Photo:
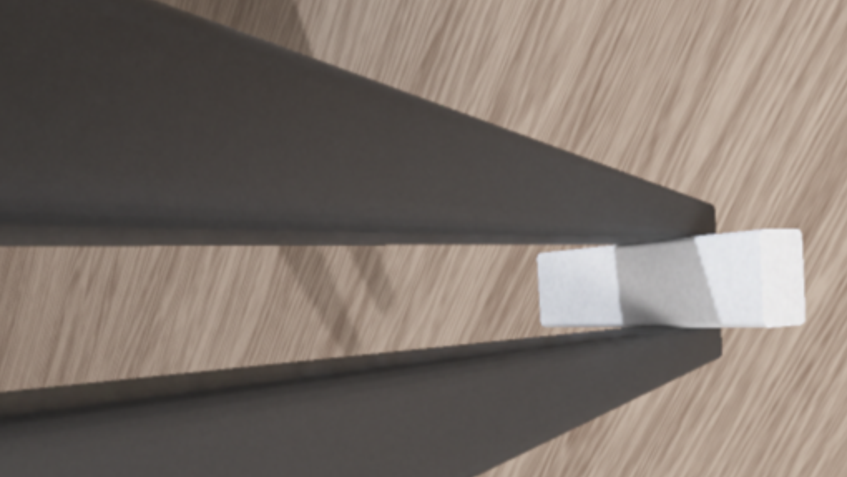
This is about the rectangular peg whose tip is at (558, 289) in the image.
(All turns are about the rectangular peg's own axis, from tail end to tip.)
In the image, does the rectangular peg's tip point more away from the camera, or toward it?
Away
